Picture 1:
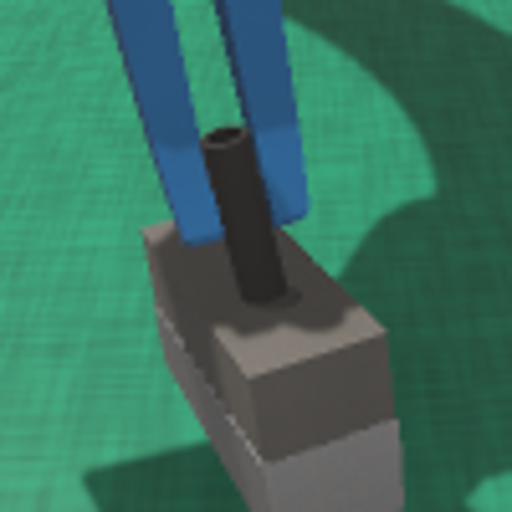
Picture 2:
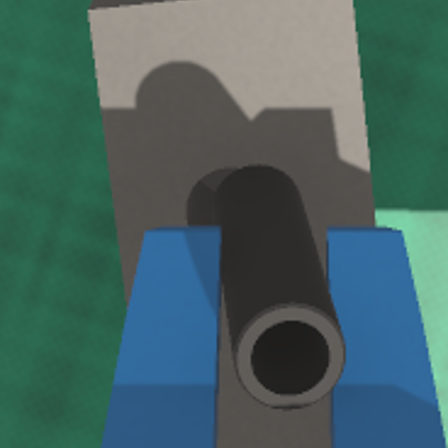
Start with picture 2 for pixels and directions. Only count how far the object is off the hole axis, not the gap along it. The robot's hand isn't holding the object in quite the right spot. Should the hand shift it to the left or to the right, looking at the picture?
It should shift it to the left.
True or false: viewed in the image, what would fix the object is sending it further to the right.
False
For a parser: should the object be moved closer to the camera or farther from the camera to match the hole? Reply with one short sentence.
It should be moved farther from the camera.
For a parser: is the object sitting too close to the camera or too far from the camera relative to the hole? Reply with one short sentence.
It is too close to the camera.
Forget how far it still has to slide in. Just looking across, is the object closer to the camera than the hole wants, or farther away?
closer
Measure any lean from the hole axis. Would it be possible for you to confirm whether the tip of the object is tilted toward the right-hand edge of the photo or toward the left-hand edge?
It is tilted toward the left-hand edge.
